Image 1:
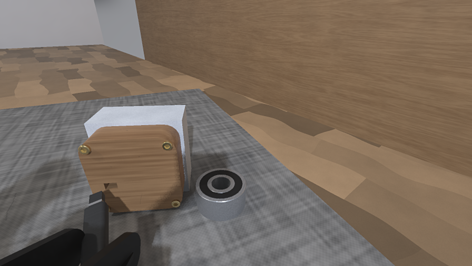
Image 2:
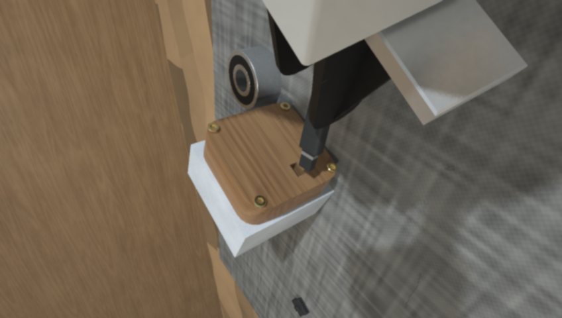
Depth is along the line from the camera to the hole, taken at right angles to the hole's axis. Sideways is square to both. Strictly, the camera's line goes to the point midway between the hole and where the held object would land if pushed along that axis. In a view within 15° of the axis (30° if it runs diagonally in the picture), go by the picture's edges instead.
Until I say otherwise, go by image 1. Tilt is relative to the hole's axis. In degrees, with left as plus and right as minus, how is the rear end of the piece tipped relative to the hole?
-19°
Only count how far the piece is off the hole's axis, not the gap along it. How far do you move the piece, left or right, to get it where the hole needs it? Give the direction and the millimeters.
4.7 mm right
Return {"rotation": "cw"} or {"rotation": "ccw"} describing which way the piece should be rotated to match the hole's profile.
{"rotation": "cw"}
